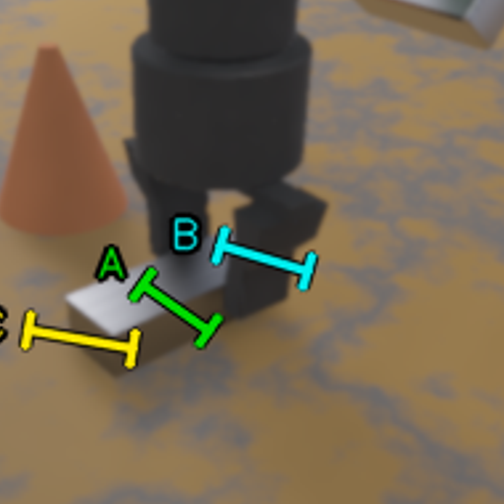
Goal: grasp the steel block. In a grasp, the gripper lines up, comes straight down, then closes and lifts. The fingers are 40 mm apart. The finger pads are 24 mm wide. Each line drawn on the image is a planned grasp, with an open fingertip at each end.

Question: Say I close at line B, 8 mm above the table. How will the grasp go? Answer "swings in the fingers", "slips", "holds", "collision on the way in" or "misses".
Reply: slips
